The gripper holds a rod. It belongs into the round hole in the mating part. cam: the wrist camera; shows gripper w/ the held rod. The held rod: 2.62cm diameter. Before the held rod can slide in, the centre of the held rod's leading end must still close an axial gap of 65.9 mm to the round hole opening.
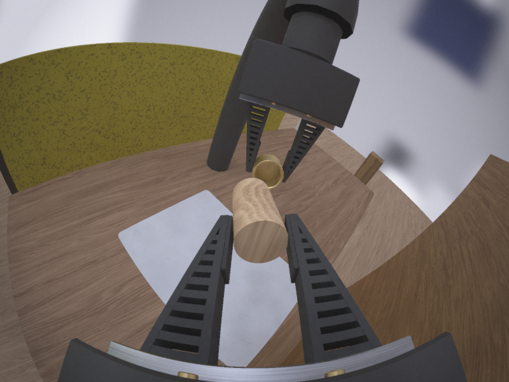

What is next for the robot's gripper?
Swing the rod's back end 7 degrees left, pivoting on its tip. Move the rod 14 mm right and 11 mm farther from the camera. Then push it straight in.
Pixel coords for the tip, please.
(251, 195)
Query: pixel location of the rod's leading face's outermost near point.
(250, 177)
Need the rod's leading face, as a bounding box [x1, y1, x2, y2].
[232, 177, 269, 211]
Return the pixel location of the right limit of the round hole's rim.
(281, 175)
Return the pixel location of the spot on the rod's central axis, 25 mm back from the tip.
(255, 214)
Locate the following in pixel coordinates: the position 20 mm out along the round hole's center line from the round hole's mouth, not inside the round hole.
(269, 183)
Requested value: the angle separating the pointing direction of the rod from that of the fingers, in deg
11
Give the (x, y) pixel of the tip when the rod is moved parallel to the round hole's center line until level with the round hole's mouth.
(253, 165)
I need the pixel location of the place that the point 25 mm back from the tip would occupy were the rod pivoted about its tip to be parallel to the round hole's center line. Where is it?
(249, 214)
